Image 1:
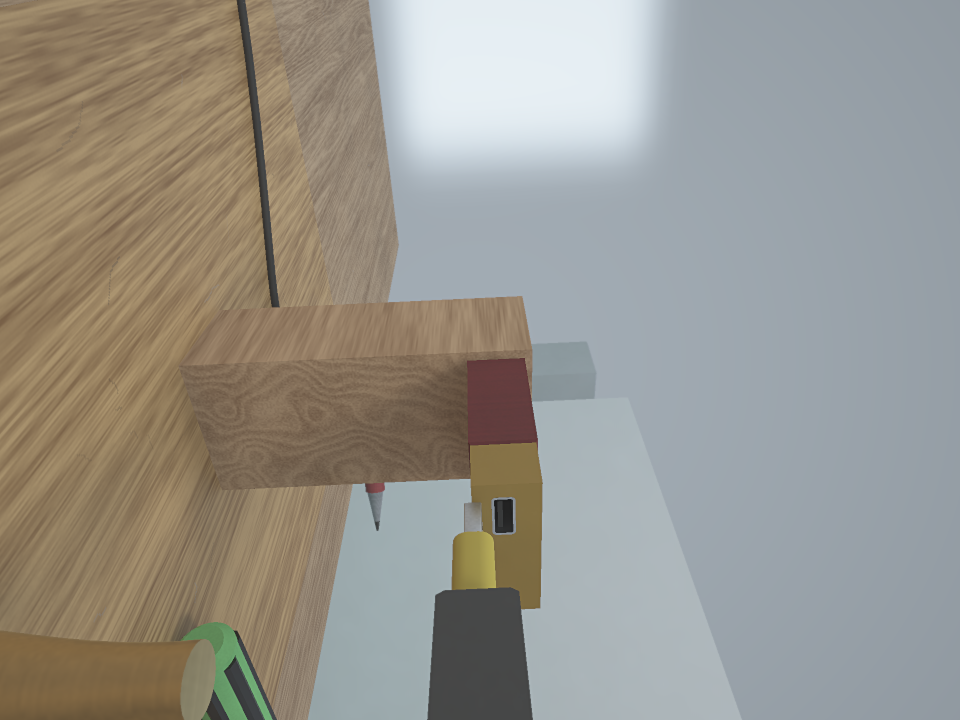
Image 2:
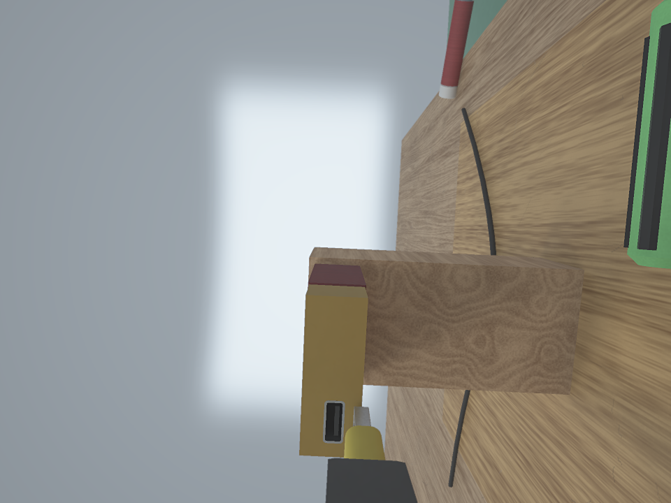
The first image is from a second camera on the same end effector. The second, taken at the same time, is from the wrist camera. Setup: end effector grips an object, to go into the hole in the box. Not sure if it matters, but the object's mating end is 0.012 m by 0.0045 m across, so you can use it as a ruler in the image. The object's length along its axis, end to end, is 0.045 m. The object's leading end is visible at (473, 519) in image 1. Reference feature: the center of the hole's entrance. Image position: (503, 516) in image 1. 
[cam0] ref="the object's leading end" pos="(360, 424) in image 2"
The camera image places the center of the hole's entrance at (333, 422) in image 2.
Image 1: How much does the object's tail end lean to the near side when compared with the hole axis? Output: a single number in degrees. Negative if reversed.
4
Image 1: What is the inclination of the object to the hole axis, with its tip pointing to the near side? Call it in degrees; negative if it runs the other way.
-4
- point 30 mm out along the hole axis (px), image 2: (332, 486)
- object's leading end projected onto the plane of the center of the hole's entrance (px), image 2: (360, 423)
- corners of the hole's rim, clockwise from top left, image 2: (326, 402), (342, 403), (340, 441), (324, 440)
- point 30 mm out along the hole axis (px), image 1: (511, 614)
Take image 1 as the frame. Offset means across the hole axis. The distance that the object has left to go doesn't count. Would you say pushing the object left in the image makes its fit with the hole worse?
Yes
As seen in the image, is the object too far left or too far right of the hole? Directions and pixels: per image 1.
Too far left
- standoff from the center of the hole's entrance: 1 mm
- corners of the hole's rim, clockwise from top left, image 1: (493, 499), (512, 498), (513, 532), (495, 533)
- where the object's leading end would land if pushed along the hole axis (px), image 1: (473, 517)
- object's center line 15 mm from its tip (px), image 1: (474, 561)
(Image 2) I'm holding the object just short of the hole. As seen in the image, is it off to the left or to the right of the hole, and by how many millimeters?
To the right, 8 mm
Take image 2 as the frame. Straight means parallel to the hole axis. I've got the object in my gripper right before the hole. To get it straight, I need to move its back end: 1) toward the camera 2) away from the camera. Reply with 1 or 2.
1
